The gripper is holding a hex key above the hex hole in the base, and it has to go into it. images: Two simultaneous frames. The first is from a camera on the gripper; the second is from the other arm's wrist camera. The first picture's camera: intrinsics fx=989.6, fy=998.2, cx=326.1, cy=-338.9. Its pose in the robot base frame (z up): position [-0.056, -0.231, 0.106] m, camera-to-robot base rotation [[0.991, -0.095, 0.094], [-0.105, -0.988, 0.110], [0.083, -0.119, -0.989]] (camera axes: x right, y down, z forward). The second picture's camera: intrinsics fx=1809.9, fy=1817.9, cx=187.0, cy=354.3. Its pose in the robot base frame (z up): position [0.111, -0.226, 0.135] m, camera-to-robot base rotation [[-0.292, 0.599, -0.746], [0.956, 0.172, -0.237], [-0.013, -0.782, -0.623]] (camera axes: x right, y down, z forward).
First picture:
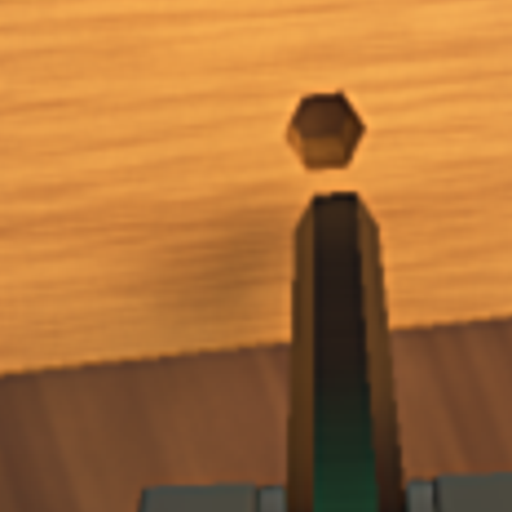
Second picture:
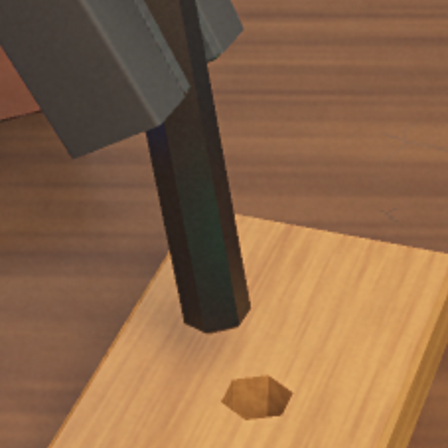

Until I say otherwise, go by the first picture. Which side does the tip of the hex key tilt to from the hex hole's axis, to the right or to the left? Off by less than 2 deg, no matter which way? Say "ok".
Right
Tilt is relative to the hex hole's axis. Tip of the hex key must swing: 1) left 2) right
1
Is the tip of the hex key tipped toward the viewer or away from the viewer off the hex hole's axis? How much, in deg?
11 deg toward
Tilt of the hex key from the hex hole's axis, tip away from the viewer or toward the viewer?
Toward
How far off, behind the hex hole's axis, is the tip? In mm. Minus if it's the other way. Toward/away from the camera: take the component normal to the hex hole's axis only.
4.8
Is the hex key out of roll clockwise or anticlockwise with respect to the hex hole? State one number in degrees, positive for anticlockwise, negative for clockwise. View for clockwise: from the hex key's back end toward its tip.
-1
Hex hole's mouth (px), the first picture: x=325, y=131
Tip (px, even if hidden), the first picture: x=336, y=224
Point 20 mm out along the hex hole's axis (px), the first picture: x=343, y=212
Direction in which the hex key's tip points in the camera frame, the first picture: [-0.01, -0.09, 1.00]
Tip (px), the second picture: x=218, y=319
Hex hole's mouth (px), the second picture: x=257, y=397
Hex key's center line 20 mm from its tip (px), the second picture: x=188, y=164
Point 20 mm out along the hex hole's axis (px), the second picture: x=259, y=261
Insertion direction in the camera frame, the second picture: [0.01, 0.78, 0.62]
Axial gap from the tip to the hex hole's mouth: 10.5 mm
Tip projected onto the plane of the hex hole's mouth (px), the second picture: x=218, y=388
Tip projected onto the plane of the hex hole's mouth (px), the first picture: x=327, y=180
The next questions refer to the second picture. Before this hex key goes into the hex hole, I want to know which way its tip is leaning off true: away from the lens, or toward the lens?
Toward the lens
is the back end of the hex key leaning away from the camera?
yes
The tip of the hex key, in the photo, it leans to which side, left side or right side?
right
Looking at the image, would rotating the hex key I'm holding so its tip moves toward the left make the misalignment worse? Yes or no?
No
